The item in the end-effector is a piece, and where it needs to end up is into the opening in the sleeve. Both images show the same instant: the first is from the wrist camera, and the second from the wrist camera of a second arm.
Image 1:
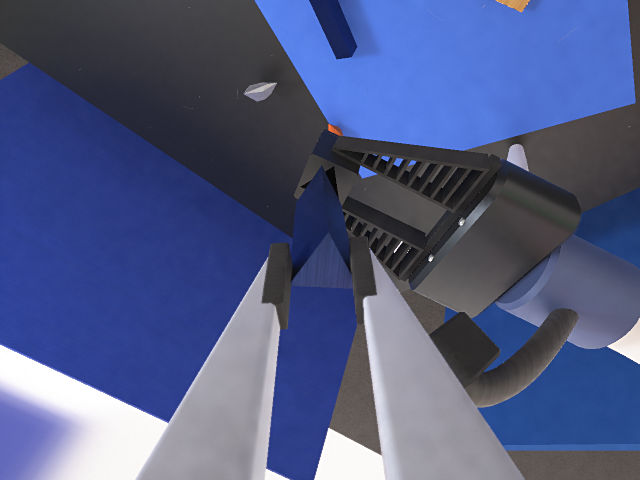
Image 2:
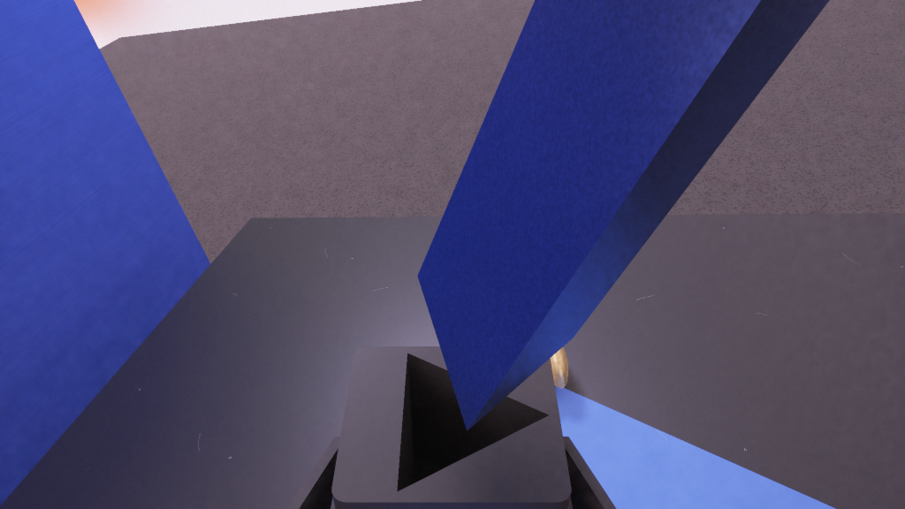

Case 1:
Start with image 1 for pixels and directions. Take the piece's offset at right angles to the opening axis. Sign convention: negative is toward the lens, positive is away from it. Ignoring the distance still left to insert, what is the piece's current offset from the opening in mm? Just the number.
-5.4
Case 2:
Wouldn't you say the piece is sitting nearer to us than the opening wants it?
Yes
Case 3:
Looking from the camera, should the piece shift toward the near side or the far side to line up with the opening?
Far side
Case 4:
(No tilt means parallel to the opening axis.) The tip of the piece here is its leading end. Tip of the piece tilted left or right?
Left
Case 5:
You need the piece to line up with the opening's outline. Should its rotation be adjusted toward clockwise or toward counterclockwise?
It should be adjusted toward clockwise.
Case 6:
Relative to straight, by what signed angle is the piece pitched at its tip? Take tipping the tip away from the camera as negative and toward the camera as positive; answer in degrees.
-17.9°
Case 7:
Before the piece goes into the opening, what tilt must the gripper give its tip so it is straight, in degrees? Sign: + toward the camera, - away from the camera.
+17.9°
